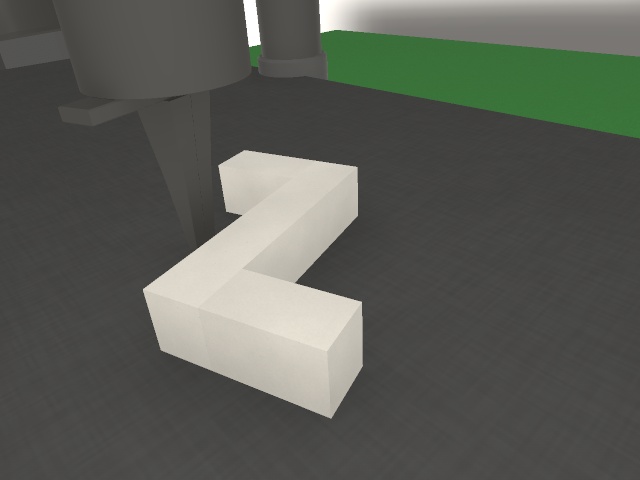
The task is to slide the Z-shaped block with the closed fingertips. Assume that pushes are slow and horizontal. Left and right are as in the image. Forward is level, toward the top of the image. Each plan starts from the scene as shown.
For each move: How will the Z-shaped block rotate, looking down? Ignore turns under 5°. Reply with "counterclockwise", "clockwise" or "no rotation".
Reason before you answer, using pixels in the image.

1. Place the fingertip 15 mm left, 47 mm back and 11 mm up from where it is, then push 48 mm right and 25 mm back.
Center of mass: (274, 243)
Path: (139, 281) to (243, 315)
Looking along the push, its line passes 50 mm right of the center of mass.
Pushing on the right turns it counterclockwise.
Answer: counterclockwise

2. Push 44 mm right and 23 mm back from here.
Center of mass: (274, 243)
Path: (203, 244) to (284, 266)
Looking along the push, its line passes 1 mm right of the center of mass.
That leaves almost no lever to turn it.
Answer: no rotation

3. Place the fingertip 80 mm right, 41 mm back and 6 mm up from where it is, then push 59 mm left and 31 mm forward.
Center of mass: (274, 243)
Path: (362, 274) to (238, 243)
The line of the push goes through the center of mass.
That leaves almost no lever to turn it.
Answer: no rotation
